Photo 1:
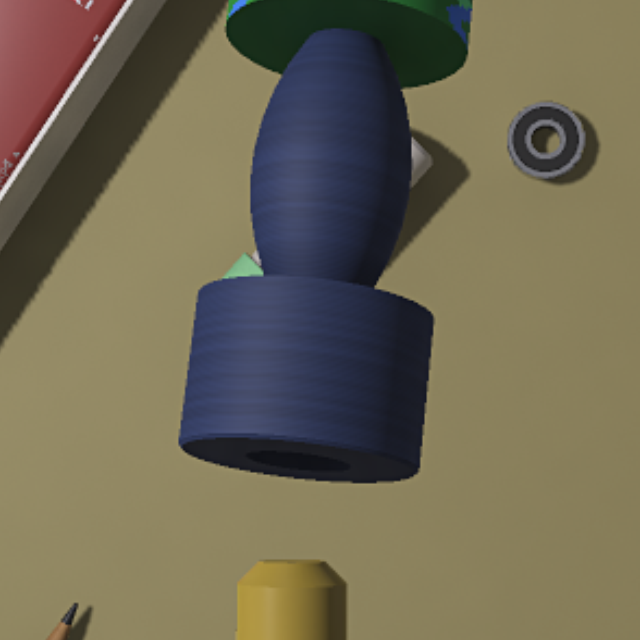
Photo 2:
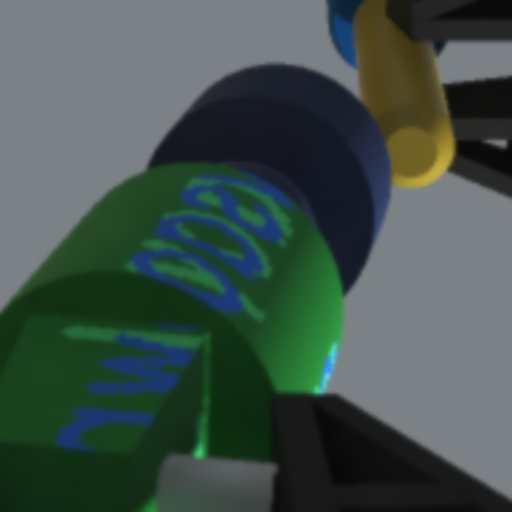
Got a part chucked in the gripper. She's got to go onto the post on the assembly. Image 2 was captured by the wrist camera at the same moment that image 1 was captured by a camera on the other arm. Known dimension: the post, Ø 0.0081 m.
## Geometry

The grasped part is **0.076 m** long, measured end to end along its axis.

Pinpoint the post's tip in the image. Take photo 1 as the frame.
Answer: (292,561)
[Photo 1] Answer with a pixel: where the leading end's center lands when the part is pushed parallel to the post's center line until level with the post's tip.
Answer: (298,551)
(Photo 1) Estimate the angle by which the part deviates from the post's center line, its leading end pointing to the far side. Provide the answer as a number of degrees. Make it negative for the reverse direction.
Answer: -10
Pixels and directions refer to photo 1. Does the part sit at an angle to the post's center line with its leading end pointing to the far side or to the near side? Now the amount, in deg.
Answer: near side, 10°
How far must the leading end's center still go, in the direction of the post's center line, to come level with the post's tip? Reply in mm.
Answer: 7.2 mm
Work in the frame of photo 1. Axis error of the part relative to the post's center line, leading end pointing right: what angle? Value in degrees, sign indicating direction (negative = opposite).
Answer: -6
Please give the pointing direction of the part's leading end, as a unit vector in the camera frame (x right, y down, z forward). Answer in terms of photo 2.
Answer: [0.19, -0.06, 0.98]
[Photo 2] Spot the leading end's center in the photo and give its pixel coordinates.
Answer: (281,173)
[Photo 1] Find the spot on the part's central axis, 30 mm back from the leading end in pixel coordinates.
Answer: (338,109)
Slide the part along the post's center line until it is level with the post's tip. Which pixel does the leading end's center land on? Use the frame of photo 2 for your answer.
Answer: (280,143)
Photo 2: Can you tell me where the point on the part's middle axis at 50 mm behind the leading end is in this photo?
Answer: (157,375)
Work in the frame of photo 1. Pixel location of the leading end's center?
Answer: (298,461)
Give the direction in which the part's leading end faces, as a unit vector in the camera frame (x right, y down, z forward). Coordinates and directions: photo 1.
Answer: [-0.11, 0.97, -0.22]
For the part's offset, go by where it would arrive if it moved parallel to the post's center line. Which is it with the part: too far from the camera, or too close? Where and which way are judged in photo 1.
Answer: Too far from the camera, 11.7 mm.
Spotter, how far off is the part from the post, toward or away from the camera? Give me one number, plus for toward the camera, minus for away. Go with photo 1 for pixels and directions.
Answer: -11.7 mm
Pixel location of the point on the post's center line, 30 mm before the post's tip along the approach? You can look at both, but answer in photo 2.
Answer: (434,297)
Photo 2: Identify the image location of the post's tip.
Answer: (410,152)
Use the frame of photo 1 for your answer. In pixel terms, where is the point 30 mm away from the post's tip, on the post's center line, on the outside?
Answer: (293,154)
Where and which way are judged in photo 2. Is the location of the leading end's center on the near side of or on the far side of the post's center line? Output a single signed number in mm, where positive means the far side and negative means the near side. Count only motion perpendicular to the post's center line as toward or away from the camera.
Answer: -1.8
